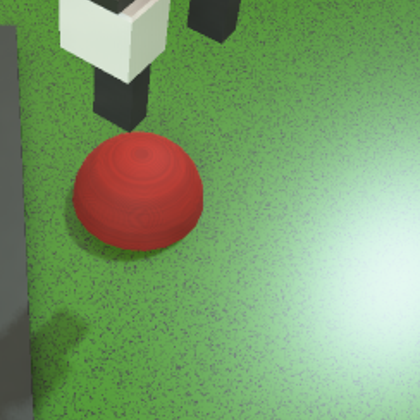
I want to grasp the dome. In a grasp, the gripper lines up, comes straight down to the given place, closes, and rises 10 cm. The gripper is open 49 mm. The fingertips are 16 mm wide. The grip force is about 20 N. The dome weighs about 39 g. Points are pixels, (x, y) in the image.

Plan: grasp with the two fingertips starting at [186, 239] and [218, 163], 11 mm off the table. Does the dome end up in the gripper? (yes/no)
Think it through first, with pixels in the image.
Way in: clear.
The fingers overlap it by 11 mm from their tips.
They meet a corner or a slope.
That's too steep for friction to hold.
Answer: no
